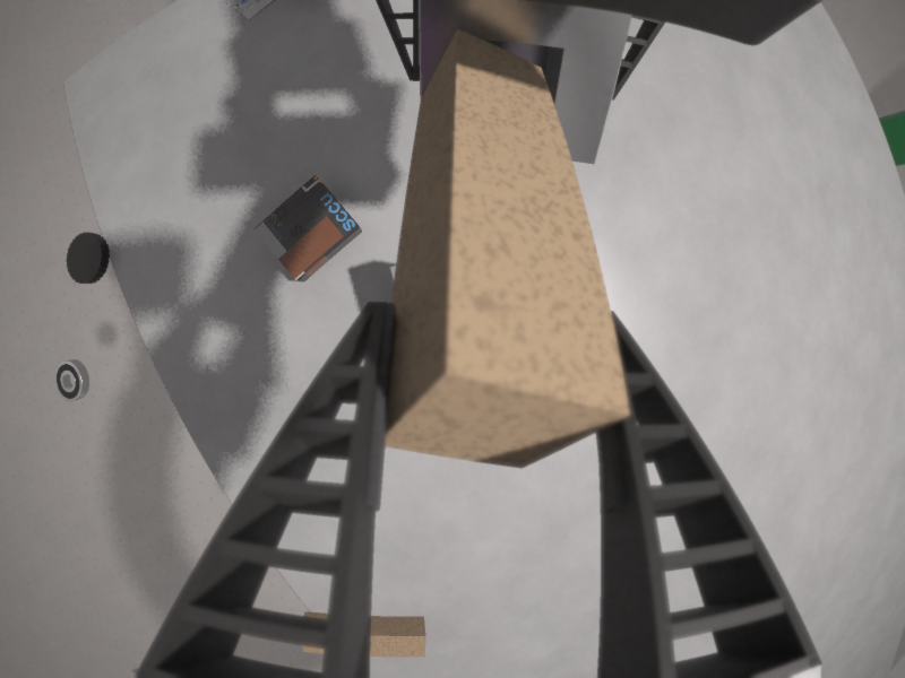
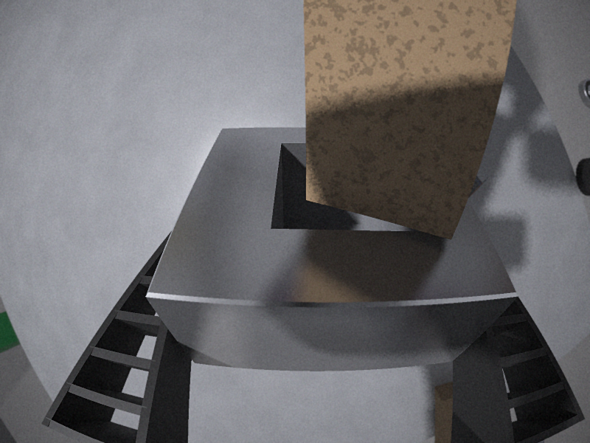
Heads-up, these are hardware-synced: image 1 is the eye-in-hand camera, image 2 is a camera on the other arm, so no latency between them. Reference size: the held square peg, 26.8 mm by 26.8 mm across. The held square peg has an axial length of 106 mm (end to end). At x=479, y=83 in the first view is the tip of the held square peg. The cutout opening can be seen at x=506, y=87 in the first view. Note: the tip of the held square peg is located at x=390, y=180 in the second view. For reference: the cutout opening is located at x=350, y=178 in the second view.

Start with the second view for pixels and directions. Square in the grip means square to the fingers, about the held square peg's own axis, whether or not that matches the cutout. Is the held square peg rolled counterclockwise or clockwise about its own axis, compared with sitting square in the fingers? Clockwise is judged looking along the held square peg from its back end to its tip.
clockwise

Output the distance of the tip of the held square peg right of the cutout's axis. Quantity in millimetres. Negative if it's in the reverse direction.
8

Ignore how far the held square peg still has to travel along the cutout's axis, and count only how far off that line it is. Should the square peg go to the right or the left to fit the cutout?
It should go to the left.

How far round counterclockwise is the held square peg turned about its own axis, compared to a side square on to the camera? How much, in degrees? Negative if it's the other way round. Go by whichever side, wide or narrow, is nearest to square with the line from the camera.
-4

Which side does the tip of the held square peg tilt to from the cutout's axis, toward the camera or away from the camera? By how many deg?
toward, 1°

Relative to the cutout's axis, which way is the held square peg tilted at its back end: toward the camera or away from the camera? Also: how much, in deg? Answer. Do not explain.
away, 1°

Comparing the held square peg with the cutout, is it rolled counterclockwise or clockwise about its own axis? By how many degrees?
clockwise, 23°

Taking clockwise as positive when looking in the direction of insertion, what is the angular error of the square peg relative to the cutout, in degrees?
23°

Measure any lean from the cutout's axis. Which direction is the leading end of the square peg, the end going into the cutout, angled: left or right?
right

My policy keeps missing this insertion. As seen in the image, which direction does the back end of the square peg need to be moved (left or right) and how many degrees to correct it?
Right, 2 degrees
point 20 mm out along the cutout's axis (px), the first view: x=510, y=116
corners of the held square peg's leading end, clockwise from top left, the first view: x=457, y=29, x=541, y=67, x=497, y=132, x=420, y=101
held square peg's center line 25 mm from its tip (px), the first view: x=482, y=123
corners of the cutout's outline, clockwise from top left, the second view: x=281, y=143, x=400, y=148, x=441, y=231, x=270, y=228
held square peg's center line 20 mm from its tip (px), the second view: x=405, y=86
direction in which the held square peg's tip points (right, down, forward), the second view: [0.03, 0.74, 0.67]
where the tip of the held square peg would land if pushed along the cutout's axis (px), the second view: x=390, y=183
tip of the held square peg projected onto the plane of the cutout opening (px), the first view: x=479, y=82

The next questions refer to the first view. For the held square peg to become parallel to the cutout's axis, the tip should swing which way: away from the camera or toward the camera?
away

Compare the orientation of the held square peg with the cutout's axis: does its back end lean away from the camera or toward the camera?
away
